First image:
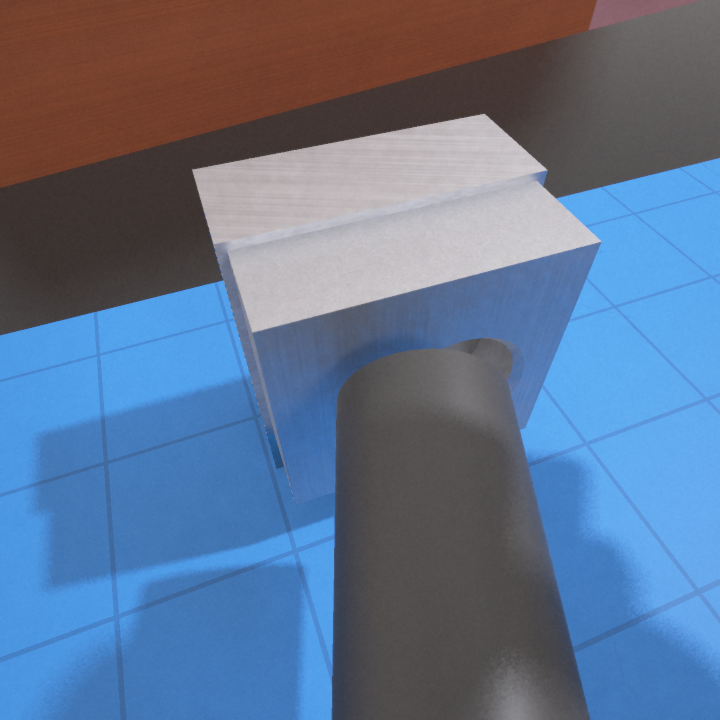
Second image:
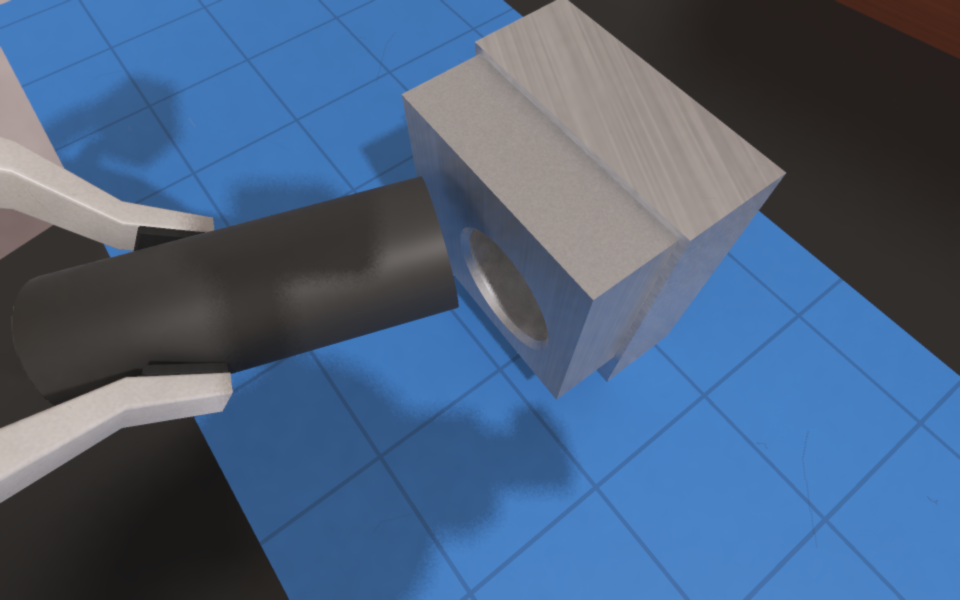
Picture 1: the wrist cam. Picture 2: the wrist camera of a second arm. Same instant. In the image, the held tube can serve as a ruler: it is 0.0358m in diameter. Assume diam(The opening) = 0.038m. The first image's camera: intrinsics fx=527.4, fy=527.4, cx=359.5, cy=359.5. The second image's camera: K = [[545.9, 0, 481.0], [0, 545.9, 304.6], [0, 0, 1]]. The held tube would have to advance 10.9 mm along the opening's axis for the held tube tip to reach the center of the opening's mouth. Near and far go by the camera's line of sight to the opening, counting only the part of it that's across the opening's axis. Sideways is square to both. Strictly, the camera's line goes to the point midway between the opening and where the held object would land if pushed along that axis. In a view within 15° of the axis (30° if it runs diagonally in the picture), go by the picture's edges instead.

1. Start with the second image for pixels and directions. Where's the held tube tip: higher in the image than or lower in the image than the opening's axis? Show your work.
Tip at (439, 243), opening at (502, 290)
Gap along the axis ≈ 10.9 mm
Pushed straight in, it lands at (472, 222)
Its miss has a component of 72.6 px up in the image
Scale that way ≈ 3.57 px/mm
Offset = 72.6 / 3.57 = 20.3 mm
So: Higher
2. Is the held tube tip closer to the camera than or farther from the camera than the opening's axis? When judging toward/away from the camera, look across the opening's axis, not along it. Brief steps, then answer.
The second image: tip at (439, 243), opening at (502, 290)
The first image: tip at (422, 404), opening at (448, 397)
Let g be the gap along the axis, d the offset away from the second image's camera, and s the offset downward in the second image
s ≈ -20.3 mm
In the second image it looks 7.0 mm out along the axis: 0.95 g + 0.3 d + 0.02 s = 7.0
In the first image it looks -5.5 mm across the axis (right is positive): -0.76 d + 0.65 s = -5.5
Solving: g = 11.0 mm, d = -10.1 mm
So: Closer
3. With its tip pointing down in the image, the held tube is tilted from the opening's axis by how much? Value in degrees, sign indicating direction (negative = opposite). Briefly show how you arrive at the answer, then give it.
Tip at (439, 243)
50 mm back along its center line: (250, 295)
If it were straight, that would be at (268, 347)
The difference has a component of 57.7 px up in the image
At about 4.07 px/mm, that's 57.7 / 4.07 = 14.2 mm
Its tail end leans asin(14.2 / 50) = 16° that way, so its tip points down in the image
So: 16
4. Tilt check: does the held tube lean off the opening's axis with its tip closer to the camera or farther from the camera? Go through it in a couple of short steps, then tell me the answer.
If it were straight, the held tube would be seen about 76° from end-on
It's seen about 86° from end-on
Its tail end leans 86 - 76 = 10° farther from the camera, so its tip points closer to the camera
So: Closer
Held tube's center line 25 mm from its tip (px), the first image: (435, 520)
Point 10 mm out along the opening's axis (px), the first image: (467, 429)
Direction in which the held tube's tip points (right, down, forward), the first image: [-0.02, -0.77, 0.64]
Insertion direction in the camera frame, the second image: [0.81, -0.53, 0.25]
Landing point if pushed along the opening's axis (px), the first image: (402, 366)
